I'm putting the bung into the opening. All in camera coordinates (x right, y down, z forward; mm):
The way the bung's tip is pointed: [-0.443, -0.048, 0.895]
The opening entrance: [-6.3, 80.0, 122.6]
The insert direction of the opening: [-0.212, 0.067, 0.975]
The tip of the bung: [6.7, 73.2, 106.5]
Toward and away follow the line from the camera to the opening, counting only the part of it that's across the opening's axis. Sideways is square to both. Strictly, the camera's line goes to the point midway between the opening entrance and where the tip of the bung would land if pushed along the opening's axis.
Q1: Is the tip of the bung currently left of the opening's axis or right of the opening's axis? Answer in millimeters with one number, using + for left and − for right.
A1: -11

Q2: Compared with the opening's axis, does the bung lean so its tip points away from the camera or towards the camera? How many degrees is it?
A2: 11 deg towards

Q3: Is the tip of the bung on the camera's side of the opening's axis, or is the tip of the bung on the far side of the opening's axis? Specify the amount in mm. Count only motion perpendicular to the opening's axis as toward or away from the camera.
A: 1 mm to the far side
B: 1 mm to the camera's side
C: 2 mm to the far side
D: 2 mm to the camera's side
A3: D

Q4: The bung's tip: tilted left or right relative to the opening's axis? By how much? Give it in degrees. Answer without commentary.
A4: 11 deg left
